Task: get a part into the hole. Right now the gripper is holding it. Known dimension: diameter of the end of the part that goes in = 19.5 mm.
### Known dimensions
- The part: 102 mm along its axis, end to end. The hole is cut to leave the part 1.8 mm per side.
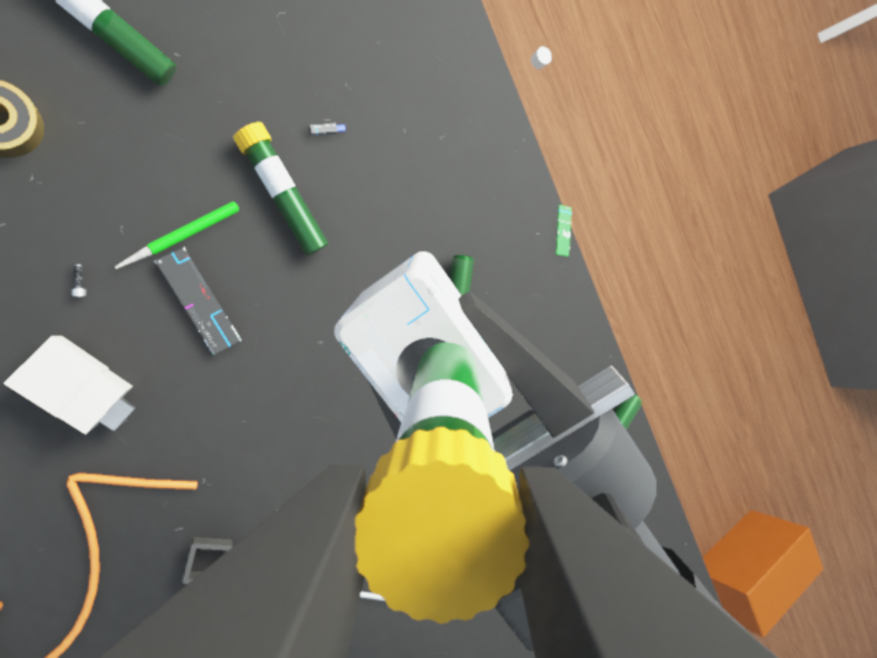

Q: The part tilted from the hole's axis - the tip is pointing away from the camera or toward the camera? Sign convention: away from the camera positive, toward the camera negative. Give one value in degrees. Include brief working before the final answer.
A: If it were straight, the part would be seen about 19° from end-on
It's seen about 13° from end-on
Its tail end leans 19 - 13 = 6° toward the camera, so its tip points away from the camera
Answer: 6
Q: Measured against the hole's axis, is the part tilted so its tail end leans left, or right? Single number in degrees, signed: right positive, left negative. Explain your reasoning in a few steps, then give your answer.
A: Tip at (447, 370)
50 mm back along its center line: (445, 419)
If it were straight, that would be at (448, 439)
The difference has a component of 4.0 px left
At about 4.19 px/mm, that's 4.0 / 4.19 = 1.0 mm
Its tail end leans asin(1.0 / 50) = 1° that way, so its tip points right
Answer: -1
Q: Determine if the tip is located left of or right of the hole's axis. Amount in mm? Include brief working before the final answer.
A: Tip at (447, 370), hole at (429, 370)
Gap along the axis ≈ 1.1 mm
Pushed straight in, it lands at (447, 369)
Its miss has a component of 17.7 px right
Scale that way ≈ 2.98 px/mm
Offset = 17.7 / 2.98 = 5.9 mm
Answer: 5.9 mm right
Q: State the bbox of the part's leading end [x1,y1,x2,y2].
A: [421, 344, 473, 395]
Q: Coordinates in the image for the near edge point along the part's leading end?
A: (448, 344)
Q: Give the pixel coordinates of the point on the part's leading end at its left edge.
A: (421, 369)
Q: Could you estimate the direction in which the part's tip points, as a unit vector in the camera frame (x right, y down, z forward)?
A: [0.03, -0.15, 0.99]
